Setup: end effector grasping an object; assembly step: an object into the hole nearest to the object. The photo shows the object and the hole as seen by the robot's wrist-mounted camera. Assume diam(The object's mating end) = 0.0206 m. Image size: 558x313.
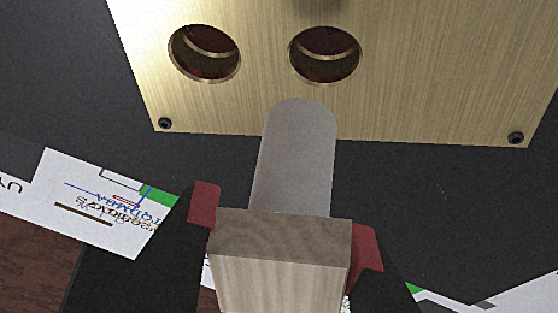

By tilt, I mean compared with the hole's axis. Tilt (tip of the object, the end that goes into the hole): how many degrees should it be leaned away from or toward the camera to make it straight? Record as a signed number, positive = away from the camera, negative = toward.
-2°

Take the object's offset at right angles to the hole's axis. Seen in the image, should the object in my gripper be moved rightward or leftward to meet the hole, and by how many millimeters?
Rightward, 4.6 mm
